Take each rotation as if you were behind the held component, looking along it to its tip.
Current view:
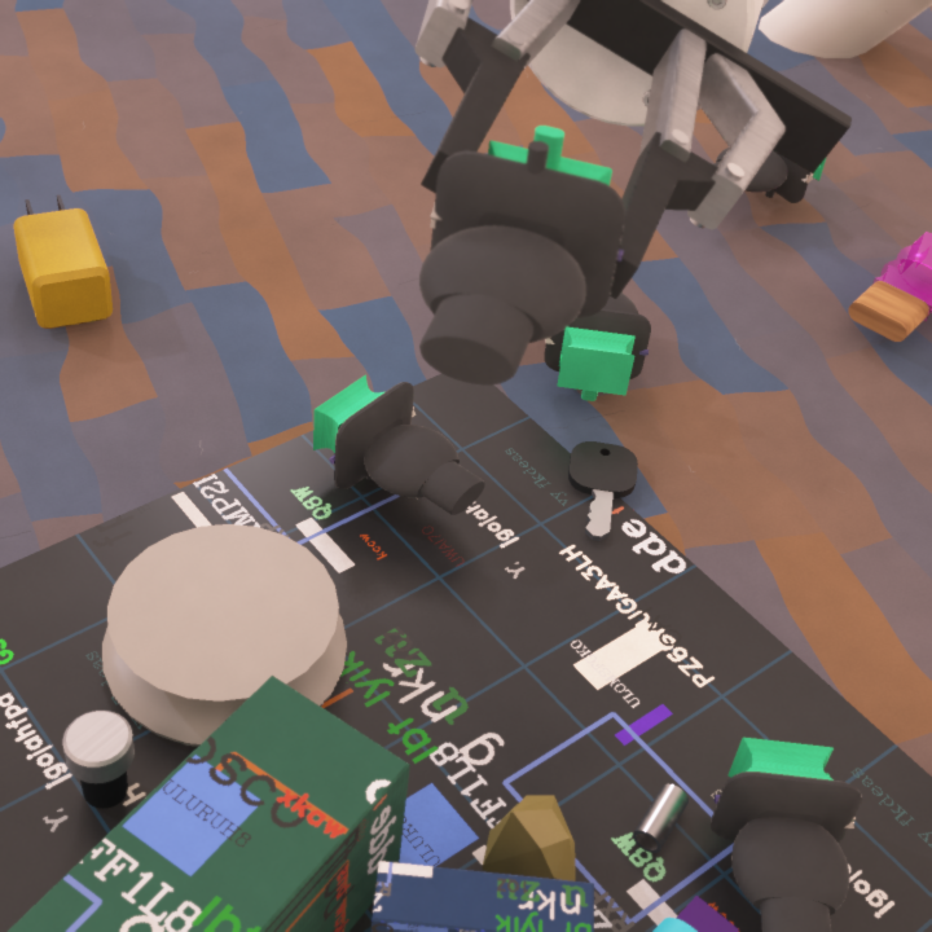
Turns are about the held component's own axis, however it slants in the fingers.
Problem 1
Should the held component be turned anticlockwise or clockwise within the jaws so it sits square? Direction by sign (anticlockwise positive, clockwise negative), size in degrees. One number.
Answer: 20
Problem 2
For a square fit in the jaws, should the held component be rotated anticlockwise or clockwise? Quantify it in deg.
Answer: Anticlockwise, 20°
